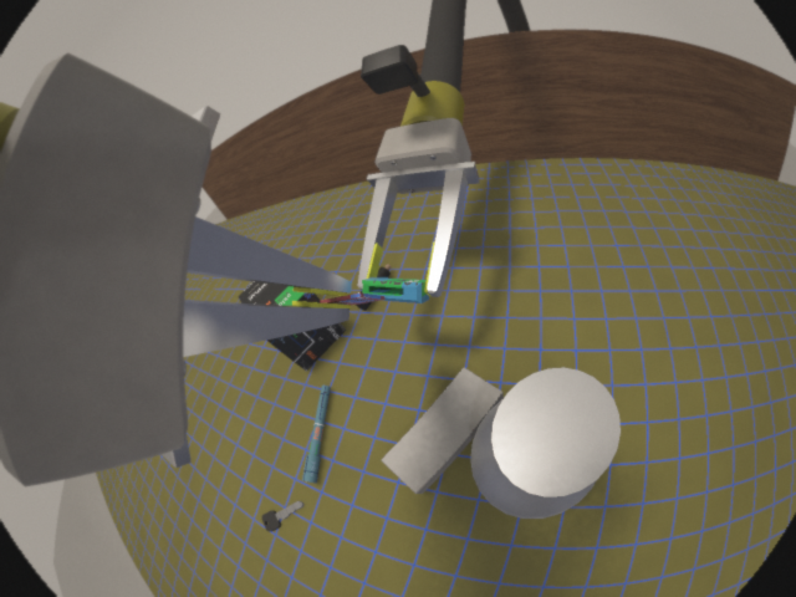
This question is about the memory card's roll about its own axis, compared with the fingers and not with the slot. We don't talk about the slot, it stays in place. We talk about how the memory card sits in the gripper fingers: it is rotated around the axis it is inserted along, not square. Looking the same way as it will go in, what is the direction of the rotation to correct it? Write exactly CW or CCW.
CW

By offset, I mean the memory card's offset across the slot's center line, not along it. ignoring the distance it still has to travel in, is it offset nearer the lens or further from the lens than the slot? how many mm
further from the lens, 3.3 mm

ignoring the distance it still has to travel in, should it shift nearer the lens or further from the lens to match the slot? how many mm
nearer the lens, 3.3 mm

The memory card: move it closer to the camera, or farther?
Closer

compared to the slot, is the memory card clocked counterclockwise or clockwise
counterclockwise

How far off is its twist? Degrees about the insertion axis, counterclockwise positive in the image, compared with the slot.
+13

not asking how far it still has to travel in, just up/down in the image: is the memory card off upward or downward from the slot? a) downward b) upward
a

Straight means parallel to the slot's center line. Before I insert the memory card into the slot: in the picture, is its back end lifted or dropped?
Lifted

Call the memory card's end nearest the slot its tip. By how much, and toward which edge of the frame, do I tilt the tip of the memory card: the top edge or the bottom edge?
10° toward the top edge

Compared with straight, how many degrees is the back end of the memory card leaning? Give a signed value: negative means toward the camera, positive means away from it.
-12°

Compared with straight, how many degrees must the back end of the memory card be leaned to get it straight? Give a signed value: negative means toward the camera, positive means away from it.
+12°

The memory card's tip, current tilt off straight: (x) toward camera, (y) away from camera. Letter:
y
